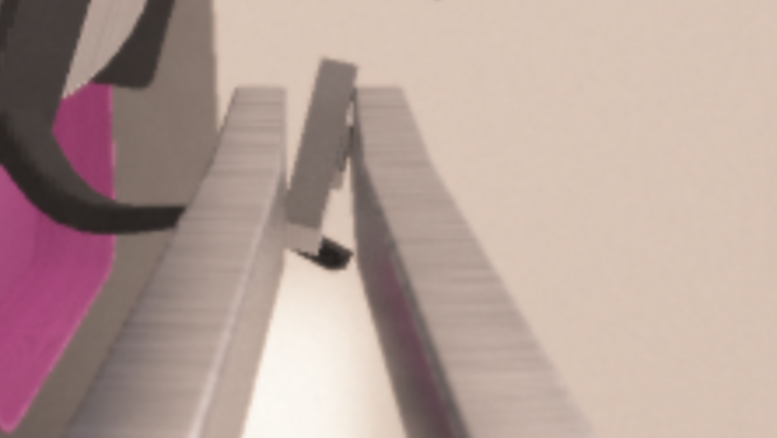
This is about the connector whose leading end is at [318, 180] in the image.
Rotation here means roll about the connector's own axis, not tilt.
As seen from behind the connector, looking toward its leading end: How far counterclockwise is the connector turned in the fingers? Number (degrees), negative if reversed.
-13

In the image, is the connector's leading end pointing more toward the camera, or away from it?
away
